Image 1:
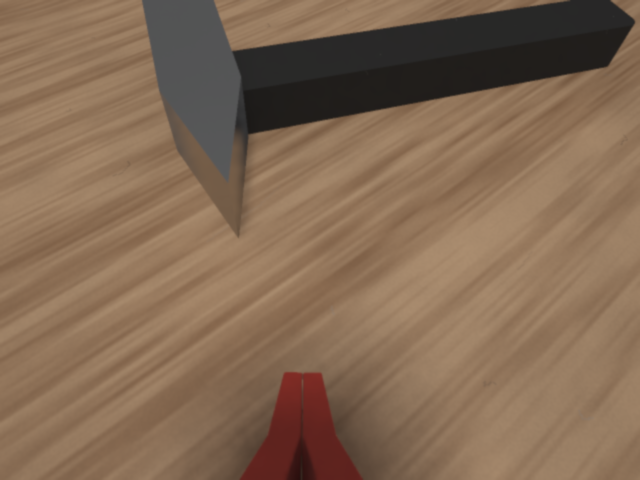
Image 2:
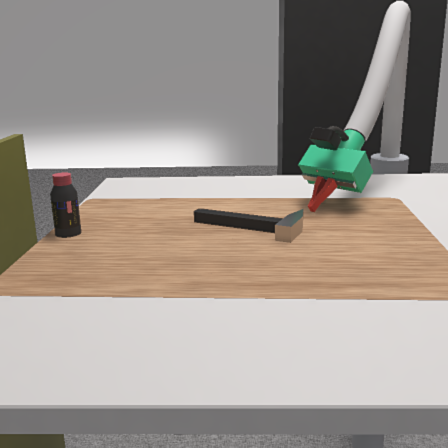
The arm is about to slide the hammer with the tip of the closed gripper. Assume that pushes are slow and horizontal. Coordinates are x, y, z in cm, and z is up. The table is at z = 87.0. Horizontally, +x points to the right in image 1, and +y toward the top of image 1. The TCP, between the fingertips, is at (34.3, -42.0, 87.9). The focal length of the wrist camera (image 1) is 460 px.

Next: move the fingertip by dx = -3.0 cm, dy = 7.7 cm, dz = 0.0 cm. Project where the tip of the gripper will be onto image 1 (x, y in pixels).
(214, 156)

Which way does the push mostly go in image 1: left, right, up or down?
up

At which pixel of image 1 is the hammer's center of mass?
(225, 83)

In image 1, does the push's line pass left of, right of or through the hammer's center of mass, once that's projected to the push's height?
Left of it

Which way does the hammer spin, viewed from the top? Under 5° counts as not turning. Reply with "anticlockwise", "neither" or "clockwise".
clockwise
